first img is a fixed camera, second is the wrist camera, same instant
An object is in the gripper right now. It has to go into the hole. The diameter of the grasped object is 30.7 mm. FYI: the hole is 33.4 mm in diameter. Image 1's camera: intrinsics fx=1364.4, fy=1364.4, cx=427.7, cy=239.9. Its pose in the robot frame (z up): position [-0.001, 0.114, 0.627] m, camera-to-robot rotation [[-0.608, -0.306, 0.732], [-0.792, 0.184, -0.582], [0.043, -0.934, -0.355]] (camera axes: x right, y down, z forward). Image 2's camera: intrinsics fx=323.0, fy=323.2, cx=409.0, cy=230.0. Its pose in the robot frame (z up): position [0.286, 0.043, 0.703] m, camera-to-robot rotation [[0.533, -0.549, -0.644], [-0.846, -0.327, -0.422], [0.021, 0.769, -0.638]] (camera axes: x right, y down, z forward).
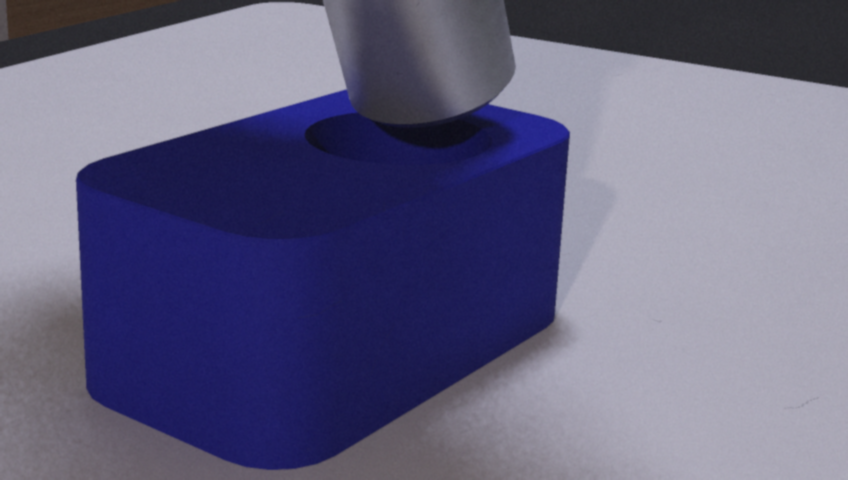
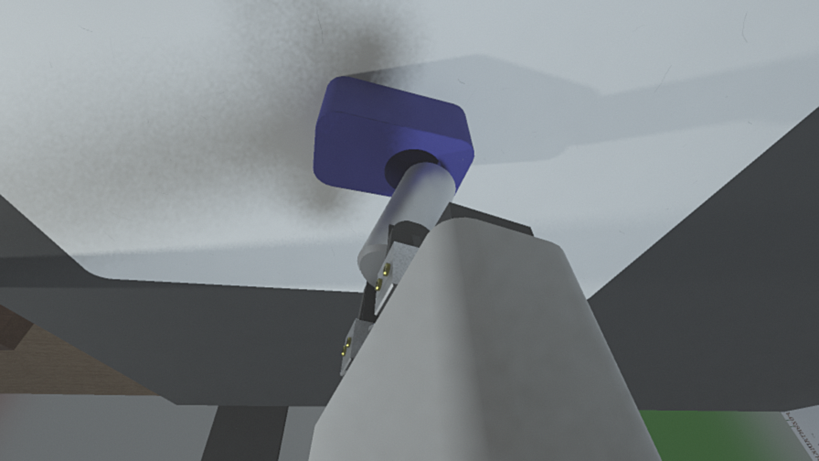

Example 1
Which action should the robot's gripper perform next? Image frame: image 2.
Tilt the object's back end 17° right and 10° away from the camera, pivoting on its tip. Move the object 9.0 mm left and 3.7 mm towards the camera. Then push it straight in.
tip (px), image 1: x=434, y=88
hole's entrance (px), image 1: x=398, y=136
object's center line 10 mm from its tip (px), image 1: x=422, y=39
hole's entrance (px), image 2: x=413, y=172
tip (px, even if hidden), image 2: x=429, y=184
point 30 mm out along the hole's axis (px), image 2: x=414, y=210
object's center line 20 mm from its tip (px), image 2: x=420, y=205
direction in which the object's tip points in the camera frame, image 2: [0.28, -0.64, 0.72]
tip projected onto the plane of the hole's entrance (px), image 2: x=428, y=176
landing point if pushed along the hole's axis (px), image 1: x=432, y=125
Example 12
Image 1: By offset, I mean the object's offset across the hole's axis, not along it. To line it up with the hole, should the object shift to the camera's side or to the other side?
the camera's side
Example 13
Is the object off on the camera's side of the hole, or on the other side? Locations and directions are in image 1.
the other side
